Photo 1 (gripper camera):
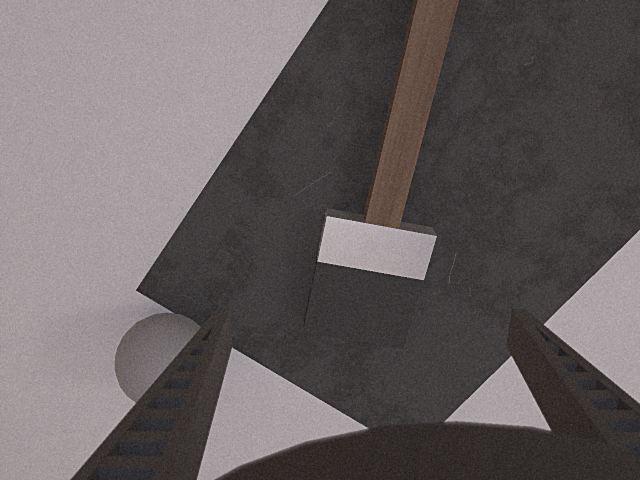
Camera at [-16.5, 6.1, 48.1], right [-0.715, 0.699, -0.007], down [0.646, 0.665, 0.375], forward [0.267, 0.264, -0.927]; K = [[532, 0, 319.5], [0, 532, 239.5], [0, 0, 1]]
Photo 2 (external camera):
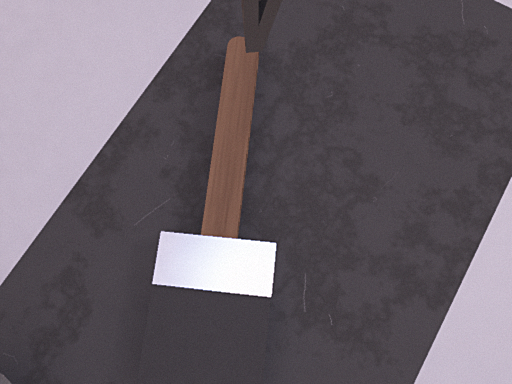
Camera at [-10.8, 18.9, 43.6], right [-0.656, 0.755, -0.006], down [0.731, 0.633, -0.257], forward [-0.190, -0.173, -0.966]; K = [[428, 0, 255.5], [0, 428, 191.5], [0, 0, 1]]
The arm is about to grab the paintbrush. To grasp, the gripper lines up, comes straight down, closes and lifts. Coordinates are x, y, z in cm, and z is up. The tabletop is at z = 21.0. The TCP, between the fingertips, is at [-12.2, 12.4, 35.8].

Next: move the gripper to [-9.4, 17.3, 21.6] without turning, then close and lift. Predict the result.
It's held firmly, and lifts cleanly.

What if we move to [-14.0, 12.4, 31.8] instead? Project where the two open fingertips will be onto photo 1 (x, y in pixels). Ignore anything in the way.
[288, 229] and [514, 229]

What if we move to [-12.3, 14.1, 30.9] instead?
[290, 283] and [497, 283]

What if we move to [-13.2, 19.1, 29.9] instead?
[396, 339] and [583, 339]

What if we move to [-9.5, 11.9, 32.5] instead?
[181, 315] and [402, 315]

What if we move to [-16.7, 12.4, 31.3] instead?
[346, 170] and [576, 170]

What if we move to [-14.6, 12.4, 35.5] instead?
[294, 266] and [580, 266]
